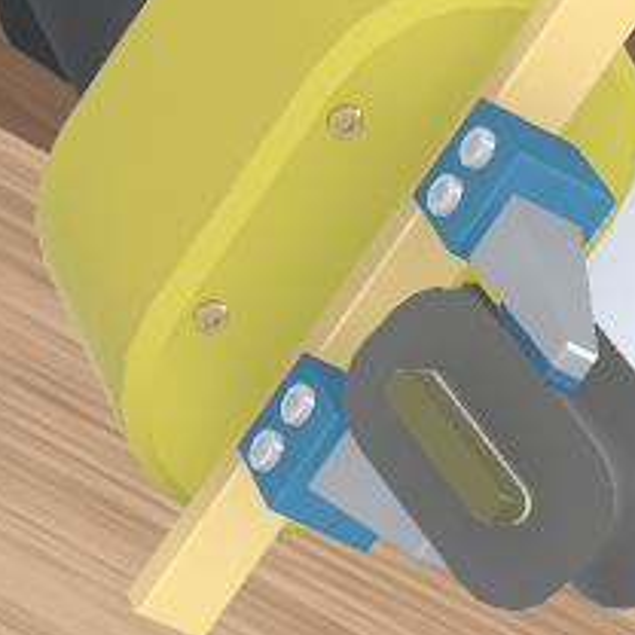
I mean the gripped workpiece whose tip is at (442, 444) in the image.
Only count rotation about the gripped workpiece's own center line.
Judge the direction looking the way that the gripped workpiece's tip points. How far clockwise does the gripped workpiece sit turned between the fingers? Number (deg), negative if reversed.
-9.2
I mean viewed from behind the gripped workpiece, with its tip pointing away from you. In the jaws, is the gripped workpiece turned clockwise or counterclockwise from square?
counterclockwise
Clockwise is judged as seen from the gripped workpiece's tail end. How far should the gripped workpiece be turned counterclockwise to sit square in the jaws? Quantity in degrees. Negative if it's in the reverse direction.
-9.2
